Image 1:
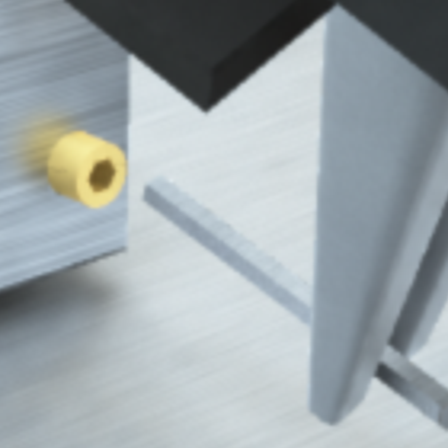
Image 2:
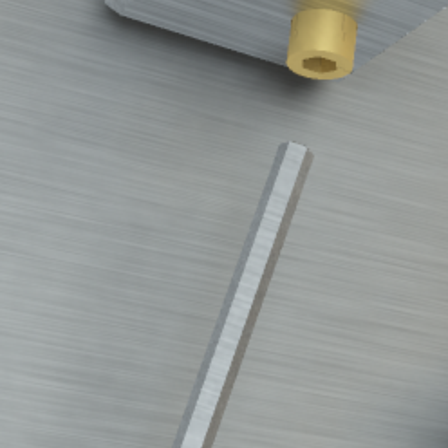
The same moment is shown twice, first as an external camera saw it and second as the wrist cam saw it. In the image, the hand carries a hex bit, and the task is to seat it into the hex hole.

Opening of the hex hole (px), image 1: (102, 175)
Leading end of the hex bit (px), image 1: (155, 190)
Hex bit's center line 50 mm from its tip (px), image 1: (406, 379)
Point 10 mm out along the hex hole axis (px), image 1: (161, 200)
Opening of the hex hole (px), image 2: (319, 65)
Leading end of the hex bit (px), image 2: (297, 148)
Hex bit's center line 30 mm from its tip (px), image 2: (211, 391)
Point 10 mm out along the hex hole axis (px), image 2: (309, 145)
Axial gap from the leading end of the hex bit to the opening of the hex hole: 12 mm
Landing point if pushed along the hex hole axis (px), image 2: (309, 50)
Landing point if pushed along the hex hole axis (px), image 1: (85, 160)

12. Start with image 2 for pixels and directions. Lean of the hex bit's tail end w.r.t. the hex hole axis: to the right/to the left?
Left

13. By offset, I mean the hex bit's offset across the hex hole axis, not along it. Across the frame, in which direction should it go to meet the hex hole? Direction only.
right

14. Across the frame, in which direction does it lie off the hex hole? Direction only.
left

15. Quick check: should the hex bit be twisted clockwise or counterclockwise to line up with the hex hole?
clockwise

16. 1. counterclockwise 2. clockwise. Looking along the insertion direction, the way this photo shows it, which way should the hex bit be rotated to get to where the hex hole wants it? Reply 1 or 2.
2

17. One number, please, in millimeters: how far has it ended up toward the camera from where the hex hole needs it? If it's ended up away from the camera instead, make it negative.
+3 mm

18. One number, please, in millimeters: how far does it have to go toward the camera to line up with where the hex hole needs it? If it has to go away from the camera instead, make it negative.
-3 mm

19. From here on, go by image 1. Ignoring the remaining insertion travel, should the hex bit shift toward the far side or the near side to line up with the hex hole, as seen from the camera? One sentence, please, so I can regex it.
It should shift toward the far side.
